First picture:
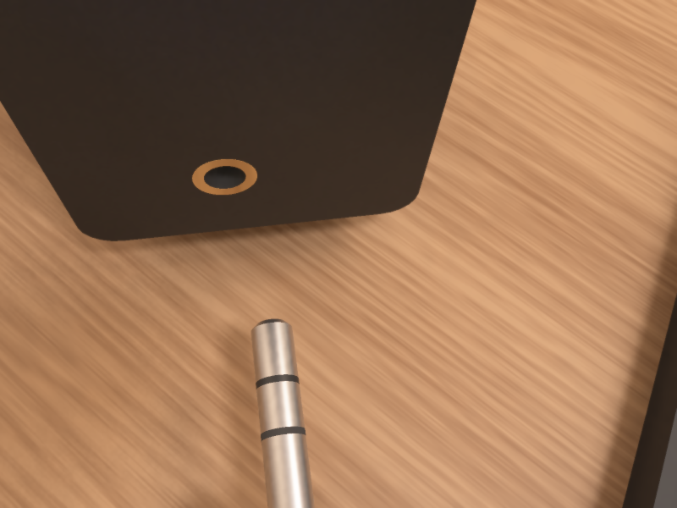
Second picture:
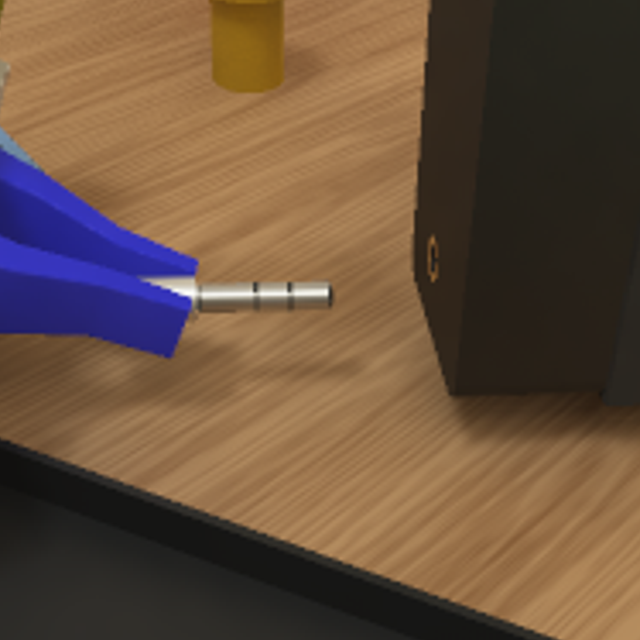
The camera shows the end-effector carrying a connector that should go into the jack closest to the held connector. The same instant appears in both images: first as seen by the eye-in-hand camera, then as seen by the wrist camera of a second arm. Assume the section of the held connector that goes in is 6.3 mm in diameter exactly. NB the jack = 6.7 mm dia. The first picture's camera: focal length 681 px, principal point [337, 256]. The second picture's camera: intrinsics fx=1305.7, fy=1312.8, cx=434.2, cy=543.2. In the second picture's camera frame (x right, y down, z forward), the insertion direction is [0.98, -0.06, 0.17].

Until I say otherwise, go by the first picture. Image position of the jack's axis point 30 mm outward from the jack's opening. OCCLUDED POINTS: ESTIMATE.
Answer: [240, 357]

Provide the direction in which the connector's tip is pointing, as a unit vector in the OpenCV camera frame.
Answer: [-0.15, -0.89, 0.43]

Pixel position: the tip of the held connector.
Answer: [270, 324]

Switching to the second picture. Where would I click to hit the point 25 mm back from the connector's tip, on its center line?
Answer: [219, 298]

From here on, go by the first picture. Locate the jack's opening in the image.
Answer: [225, 177]

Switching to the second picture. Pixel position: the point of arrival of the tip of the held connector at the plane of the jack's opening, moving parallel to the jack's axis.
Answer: [434, 292]

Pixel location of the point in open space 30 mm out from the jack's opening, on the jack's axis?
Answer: [301, 261]

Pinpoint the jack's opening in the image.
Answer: [433, 259]

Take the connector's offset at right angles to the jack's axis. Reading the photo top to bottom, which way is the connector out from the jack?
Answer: Toward the bottom

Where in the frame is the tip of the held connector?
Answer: [332, 295]

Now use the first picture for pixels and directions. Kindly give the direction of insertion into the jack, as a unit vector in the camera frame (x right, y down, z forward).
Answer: [-0.15, -0.89, 0.43]

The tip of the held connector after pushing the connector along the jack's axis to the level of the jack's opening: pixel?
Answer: [256, 193]

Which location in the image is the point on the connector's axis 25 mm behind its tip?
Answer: [289, 494]
